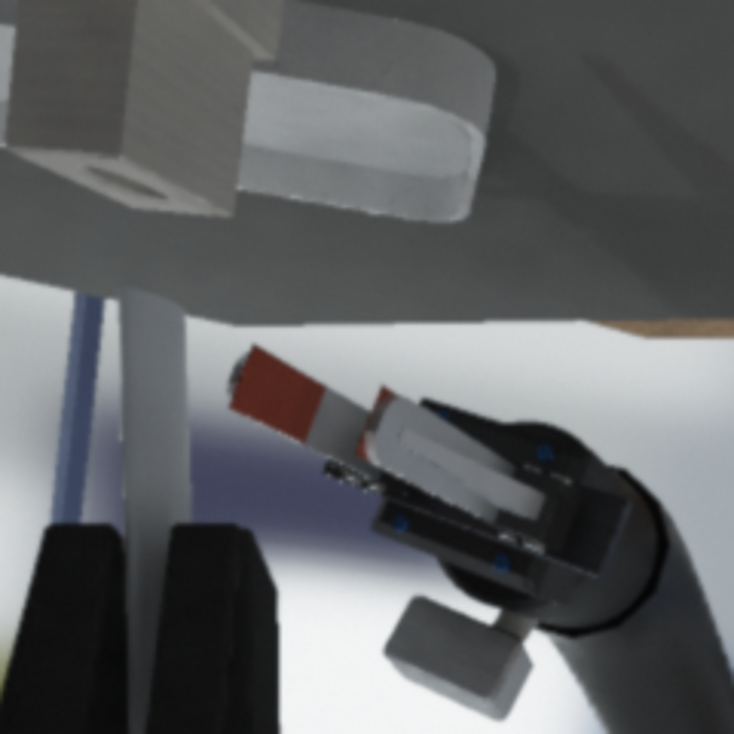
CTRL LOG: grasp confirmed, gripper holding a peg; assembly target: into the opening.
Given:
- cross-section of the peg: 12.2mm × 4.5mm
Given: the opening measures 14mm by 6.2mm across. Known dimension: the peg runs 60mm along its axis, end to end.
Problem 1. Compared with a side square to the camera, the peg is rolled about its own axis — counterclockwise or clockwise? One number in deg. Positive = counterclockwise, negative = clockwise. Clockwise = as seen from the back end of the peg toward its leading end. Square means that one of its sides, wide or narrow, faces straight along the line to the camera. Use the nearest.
35

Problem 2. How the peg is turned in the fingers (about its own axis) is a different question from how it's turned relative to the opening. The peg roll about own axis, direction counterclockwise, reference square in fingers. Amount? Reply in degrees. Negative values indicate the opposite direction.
19

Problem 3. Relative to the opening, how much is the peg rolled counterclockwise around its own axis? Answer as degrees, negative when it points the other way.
1

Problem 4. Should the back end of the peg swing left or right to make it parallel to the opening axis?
left

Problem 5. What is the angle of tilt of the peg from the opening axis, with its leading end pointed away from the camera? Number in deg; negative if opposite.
12

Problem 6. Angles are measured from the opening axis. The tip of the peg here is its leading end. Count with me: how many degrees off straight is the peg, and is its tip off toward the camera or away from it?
12 degrees, away from the camera.
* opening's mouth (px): (126, 186)
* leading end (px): (152, 302)
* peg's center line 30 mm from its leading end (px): (159, 543)
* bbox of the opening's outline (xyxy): [81, 167, 168, 203]
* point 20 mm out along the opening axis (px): (107, 356)
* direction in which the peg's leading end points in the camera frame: [-0.03, -1.00, 0.02]
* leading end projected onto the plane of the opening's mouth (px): (164, 199)
